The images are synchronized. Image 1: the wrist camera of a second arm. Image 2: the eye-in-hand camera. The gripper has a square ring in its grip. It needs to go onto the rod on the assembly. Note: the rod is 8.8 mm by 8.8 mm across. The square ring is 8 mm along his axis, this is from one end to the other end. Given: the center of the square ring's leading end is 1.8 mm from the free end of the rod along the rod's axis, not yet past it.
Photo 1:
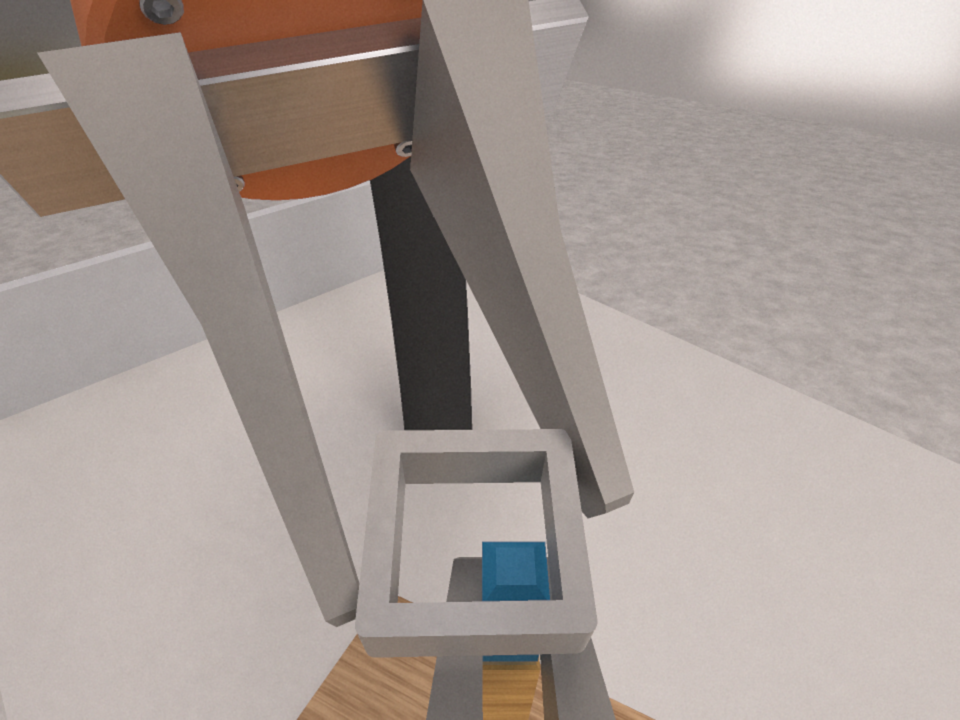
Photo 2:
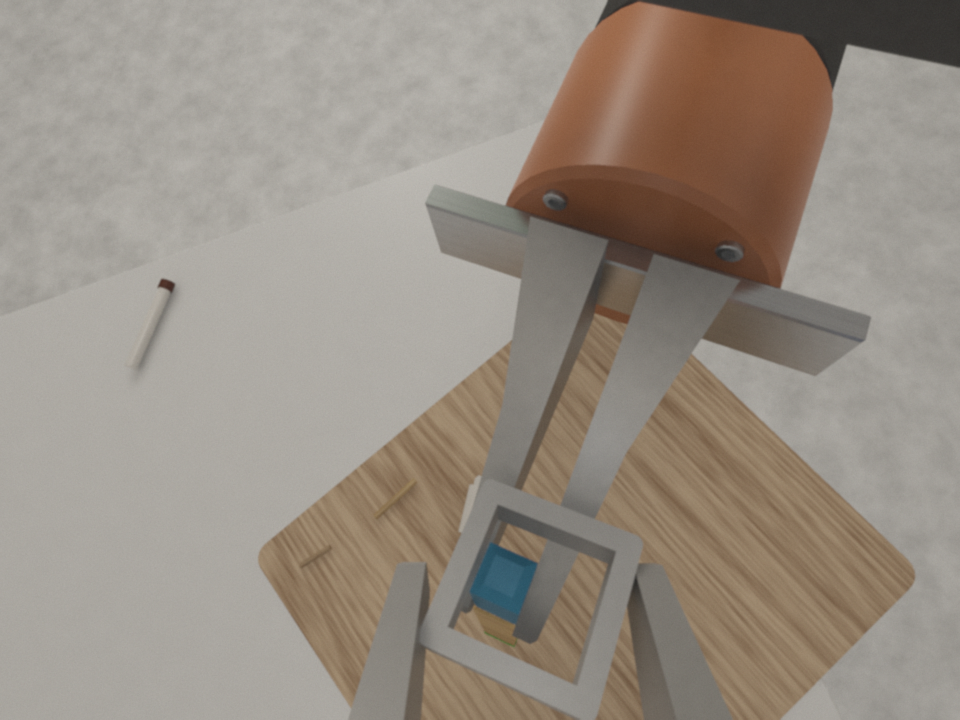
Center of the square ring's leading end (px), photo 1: [474, 548]
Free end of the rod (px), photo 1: [515, 565]
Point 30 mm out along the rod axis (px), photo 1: [529, 427]
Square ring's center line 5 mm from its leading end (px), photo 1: [474, 532]
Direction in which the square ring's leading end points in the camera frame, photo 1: [-0.02, 0.65, 0.76]
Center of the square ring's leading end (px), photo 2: [531, 598]
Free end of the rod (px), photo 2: [503, 575]
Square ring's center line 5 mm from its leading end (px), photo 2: [533, 592]
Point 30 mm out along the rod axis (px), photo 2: [502, 537]
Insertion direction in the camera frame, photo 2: [0.04, 0.47, 0.88]
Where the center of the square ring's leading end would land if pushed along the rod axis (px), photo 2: [531, 599]
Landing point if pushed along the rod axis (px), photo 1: [474, 554]

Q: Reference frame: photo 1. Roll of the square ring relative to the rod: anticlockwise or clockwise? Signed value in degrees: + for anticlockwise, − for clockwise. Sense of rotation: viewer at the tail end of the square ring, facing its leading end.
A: 1

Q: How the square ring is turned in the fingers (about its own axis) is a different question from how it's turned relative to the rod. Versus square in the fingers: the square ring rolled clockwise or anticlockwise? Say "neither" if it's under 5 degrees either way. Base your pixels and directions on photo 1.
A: Clockwise

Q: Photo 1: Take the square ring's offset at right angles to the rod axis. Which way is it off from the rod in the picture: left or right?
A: Left

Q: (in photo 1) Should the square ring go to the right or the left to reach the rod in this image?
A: The right

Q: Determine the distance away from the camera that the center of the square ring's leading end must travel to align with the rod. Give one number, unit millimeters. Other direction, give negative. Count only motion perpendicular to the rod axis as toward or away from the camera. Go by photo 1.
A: -1

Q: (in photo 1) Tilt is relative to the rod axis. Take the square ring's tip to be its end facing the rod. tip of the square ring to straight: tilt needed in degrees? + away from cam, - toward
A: -3°

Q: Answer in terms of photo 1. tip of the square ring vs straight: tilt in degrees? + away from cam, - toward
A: +3°
